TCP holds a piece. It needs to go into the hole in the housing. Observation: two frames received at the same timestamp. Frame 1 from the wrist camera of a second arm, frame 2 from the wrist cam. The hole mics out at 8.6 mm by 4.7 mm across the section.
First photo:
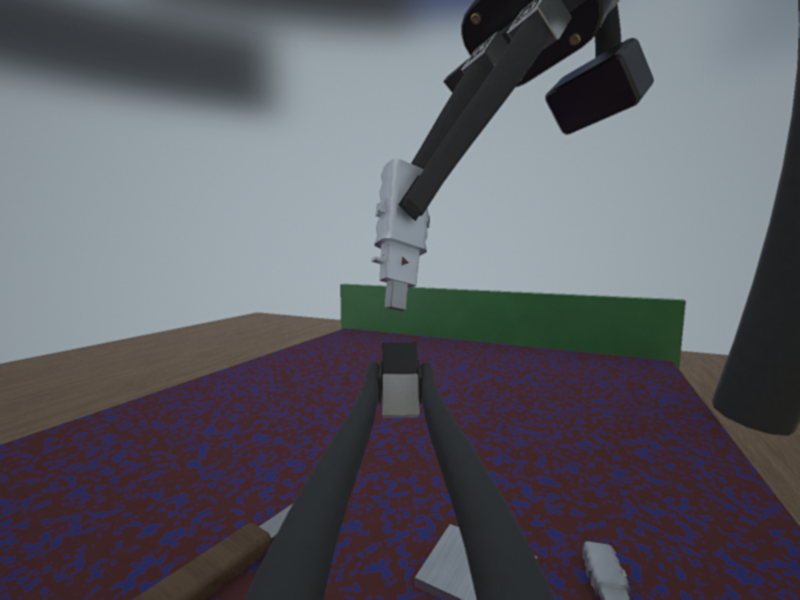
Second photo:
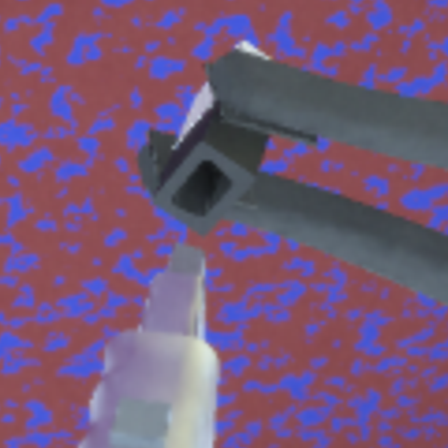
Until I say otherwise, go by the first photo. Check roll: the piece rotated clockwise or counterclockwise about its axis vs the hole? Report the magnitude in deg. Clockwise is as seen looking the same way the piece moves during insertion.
Counterclockwise, 31 deg
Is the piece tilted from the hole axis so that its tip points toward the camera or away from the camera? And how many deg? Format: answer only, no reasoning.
Away, 4 deg
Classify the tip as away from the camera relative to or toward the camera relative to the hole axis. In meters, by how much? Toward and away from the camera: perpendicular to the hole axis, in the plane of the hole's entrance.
Toward, 0.002 m
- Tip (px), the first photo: (396, 308)
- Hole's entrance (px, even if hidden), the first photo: (399, 345)
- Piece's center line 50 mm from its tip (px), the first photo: (405, 183)
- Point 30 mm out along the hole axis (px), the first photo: (397, 265)
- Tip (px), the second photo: (188, 269)
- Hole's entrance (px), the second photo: (202, 190)
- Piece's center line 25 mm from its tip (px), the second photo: (156, 420)
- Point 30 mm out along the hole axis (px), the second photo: (138, 357)
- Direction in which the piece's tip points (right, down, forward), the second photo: [0.15, -0.57, 0.81]
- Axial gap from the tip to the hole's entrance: 0.013 m
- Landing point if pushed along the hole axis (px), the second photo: (212, 205)
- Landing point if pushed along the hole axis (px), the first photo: (396, 343)
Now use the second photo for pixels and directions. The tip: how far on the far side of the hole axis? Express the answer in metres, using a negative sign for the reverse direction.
0.002
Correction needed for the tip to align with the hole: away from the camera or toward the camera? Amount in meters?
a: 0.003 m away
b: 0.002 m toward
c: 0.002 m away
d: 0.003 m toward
b
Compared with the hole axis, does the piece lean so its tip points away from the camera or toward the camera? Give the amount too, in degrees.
Away, 4 deg
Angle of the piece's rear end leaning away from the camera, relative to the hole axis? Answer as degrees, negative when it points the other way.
-4
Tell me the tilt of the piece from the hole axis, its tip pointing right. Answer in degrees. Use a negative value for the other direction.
-5
